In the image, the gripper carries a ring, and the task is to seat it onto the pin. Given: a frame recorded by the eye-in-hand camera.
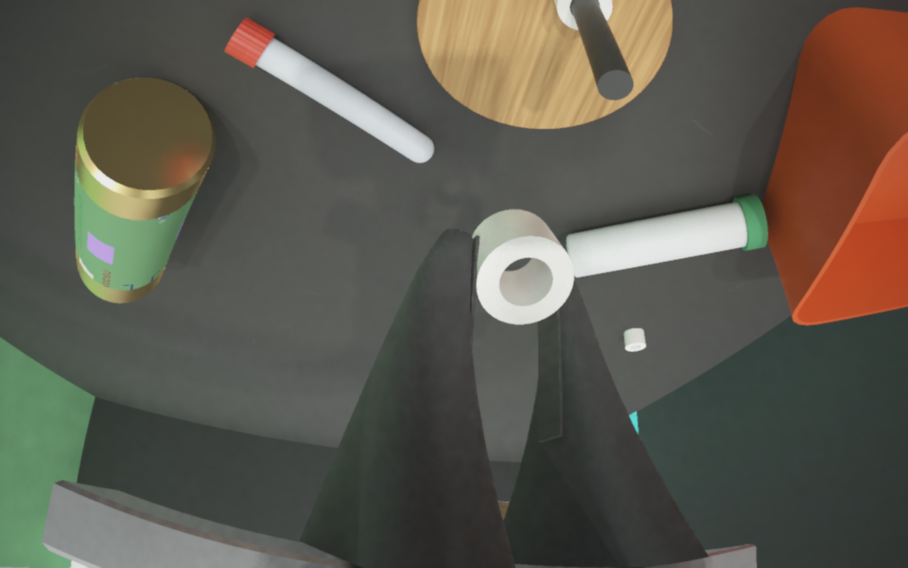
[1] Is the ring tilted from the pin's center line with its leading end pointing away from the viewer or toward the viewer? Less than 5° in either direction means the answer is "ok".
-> Away

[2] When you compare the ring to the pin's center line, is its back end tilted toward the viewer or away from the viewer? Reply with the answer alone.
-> Toward

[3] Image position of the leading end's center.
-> (511, 249)

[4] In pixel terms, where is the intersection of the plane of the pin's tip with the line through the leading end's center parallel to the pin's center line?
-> (507, 130)

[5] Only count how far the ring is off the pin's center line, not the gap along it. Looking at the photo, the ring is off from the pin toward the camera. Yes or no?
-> No

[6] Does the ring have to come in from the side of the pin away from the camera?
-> Yes

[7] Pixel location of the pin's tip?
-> (615, 85)

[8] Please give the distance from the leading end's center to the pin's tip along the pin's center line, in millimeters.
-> 31.3

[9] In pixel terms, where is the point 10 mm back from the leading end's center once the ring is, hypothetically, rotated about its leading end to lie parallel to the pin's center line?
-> (512, 301)

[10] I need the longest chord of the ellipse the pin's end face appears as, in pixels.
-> 37

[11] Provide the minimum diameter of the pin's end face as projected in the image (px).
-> 30

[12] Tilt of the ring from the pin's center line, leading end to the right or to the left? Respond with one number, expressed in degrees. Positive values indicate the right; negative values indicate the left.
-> -15.9

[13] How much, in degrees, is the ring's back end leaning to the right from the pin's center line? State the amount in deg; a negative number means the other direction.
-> +15.9

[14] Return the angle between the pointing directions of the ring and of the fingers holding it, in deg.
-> 29.5

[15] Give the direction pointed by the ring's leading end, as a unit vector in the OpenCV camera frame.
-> [-0.10, -0.48, 0.87]

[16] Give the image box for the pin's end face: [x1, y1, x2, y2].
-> [597, 70, 633, 100]
